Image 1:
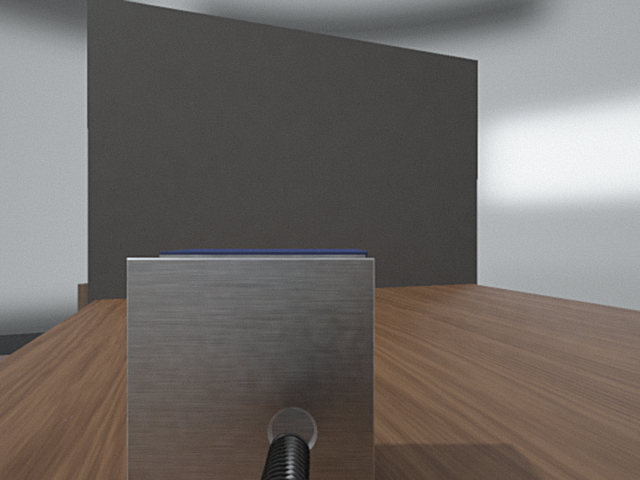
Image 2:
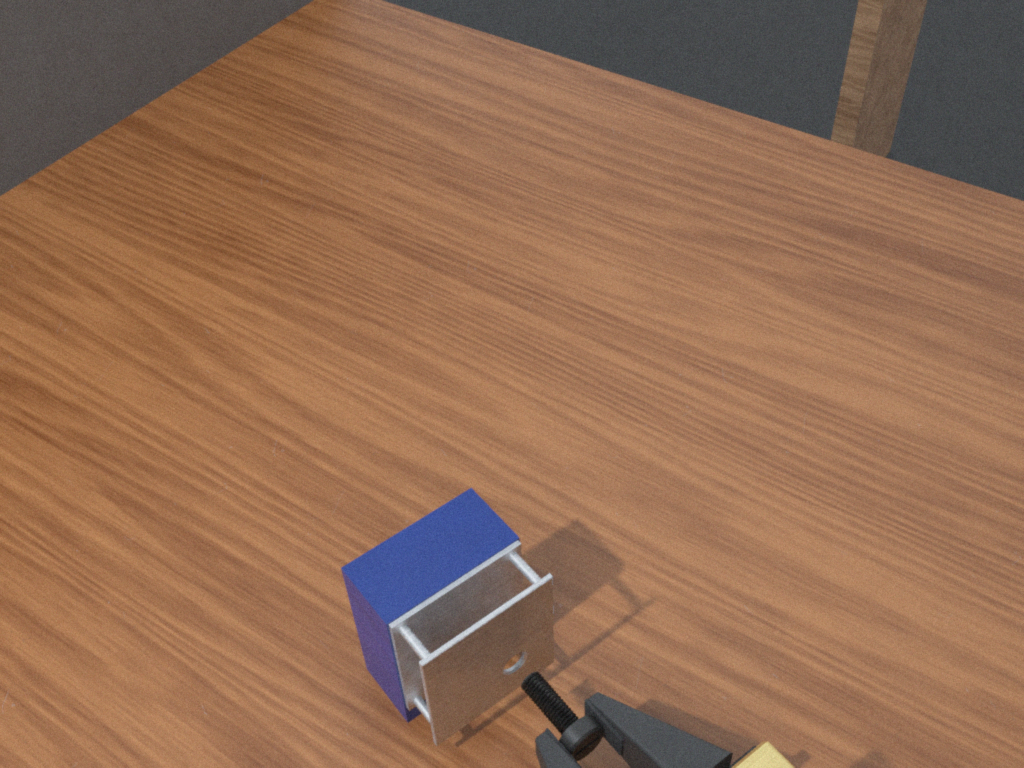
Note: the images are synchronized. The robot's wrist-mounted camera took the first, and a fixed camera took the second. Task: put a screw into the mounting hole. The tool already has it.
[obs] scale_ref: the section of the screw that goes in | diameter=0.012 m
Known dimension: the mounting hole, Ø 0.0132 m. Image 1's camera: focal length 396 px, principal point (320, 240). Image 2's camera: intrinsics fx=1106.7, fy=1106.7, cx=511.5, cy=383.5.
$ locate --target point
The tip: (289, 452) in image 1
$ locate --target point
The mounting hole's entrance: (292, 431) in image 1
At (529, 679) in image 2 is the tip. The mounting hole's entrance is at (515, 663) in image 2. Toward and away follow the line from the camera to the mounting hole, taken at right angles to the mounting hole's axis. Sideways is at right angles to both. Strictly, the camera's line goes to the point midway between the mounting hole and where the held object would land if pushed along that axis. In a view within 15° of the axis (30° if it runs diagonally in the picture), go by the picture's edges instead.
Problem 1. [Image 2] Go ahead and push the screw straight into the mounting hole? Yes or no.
Yes. It's lined up and straight, so guide it straight in.
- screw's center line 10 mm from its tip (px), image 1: (286, 474)
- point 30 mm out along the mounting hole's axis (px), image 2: (552, 706)
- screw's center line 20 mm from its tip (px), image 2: (555, 708)
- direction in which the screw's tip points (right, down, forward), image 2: [-0.60, -0.56, 0.57]
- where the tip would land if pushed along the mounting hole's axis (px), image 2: (515, 663)
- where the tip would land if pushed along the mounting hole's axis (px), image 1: (292, 431)
